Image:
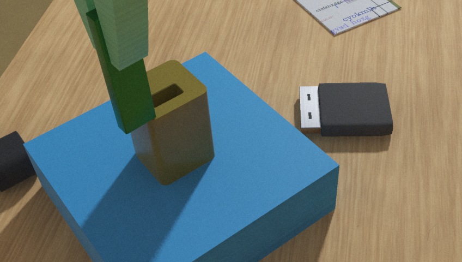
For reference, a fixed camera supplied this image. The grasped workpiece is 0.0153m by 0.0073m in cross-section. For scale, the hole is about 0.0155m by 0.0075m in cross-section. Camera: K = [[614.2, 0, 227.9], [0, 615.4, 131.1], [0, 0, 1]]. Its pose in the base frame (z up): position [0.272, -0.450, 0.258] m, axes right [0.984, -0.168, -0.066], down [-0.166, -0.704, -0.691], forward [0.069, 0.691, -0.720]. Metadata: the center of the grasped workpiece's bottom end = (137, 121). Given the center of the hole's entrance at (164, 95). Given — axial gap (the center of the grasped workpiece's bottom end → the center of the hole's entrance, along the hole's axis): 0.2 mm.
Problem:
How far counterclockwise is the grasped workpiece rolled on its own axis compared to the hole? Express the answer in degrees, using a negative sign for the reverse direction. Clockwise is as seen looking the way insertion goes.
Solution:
3.0

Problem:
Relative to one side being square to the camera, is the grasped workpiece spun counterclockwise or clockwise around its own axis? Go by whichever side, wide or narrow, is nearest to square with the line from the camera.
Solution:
counterclockwise

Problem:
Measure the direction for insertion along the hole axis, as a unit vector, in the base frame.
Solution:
[0.00, 0.00, -1.00]

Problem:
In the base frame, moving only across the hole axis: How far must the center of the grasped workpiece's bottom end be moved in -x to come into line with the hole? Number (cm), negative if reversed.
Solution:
-1.29

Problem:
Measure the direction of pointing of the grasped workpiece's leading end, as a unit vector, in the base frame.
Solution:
[0.01, 0.00, -1.00]

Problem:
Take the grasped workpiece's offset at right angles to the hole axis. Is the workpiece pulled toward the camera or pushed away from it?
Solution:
pulled

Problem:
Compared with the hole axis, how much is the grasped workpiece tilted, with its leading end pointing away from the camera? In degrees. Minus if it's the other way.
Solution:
0.1

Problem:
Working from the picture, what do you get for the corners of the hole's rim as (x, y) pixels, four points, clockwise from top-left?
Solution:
(144, 98), (174, 83), (183, 91), (153, 107)

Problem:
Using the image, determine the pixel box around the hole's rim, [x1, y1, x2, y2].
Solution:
[144, 83, 183, 107]

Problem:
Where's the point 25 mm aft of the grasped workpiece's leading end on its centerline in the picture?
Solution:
(125, 76)

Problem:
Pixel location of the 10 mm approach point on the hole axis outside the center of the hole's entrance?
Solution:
(161, 78)

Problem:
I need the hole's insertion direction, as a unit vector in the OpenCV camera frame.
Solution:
[0.07, 0.69, 0.72]

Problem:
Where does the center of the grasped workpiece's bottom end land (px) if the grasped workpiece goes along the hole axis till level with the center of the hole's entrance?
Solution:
(137, 121)

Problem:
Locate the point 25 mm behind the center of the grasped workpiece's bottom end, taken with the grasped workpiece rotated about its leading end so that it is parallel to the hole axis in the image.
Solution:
(126, 76)

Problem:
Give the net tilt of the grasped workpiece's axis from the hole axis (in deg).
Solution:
0.3°
